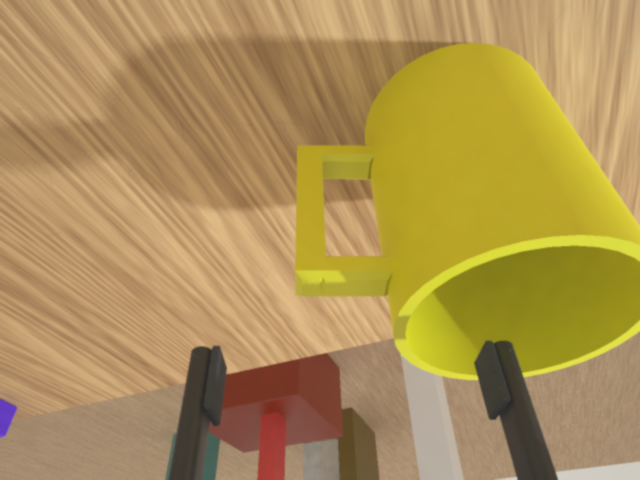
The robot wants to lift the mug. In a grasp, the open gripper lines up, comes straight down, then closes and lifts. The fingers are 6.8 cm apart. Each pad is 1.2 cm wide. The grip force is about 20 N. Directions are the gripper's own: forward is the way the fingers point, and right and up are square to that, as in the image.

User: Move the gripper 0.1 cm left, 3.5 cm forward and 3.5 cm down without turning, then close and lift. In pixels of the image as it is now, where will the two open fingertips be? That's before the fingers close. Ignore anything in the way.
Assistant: (247, 315) and (429, 311)

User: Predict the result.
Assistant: A finger hits the mug on the way in.

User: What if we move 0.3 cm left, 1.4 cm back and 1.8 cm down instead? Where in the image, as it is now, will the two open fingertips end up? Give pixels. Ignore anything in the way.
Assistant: (216, 434) and (462, 429)

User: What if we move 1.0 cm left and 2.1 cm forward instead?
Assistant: (199, 291) and (428, 287)
